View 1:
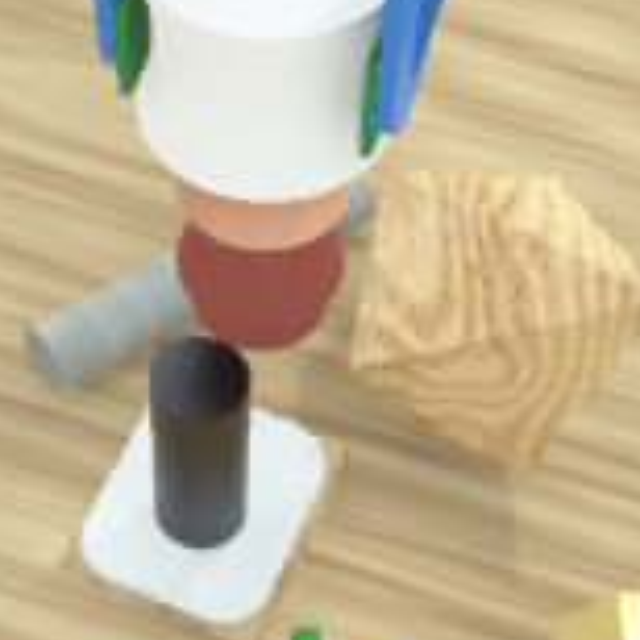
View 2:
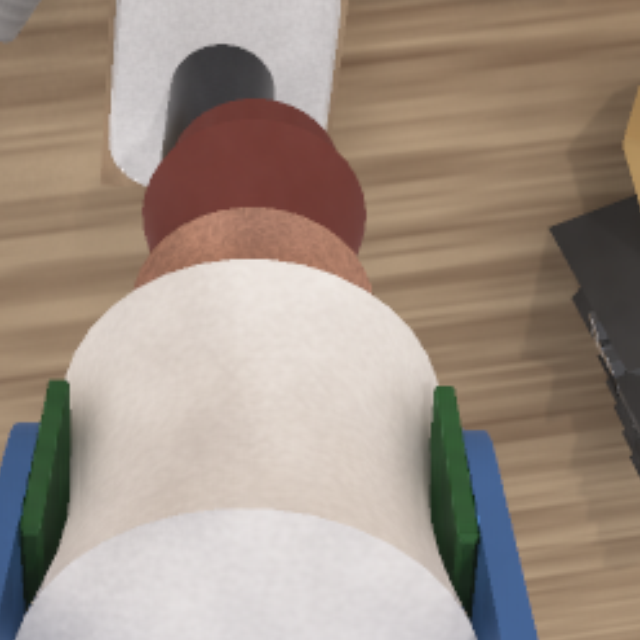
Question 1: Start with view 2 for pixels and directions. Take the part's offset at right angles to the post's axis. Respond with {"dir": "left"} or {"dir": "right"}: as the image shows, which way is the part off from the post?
{"dir": "right"}
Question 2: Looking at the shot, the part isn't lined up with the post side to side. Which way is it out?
Right
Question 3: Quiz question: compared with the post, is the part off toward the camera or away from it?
Toward it
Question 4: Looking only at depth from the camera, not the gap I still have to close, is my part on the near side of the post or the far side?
It's on the near side.
